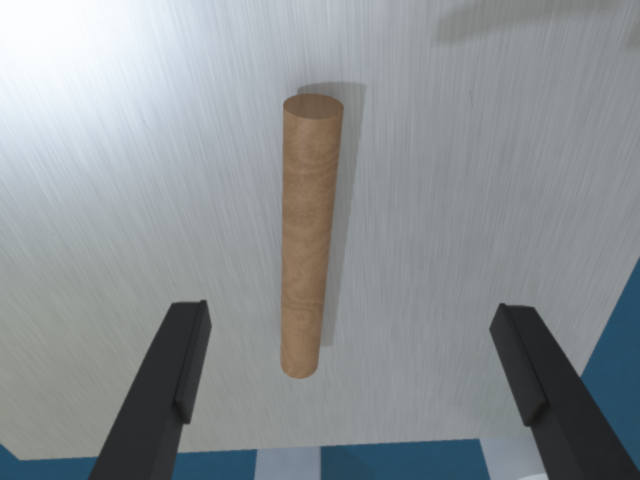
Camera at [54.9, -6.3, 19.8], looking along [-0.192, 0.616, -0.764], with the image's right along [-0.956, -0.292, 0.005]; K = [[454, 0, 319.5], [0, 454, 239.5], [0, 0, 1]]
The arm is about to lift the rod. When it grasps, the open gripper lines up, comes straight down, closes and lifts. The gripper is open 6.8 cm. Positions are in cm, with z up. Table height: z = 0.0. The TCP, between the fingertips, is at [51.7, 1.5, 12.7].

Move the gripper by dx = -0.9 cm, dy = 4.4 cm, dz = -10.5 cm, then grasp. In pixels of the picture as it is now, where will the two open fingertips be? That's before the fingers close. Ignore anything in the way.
[255, 206] and [397, 209]

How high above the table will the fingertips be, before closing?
2.2 cm

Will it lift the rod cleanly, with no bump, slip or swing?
No.

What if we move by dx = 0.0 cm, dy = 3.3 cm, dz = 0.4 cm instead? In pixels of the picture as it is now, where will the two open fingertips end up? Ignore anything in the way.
[189, 400] and [435, 402]

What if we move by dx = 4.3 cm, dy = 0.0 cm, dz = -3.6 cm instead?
[77, 185] and [319, 189]
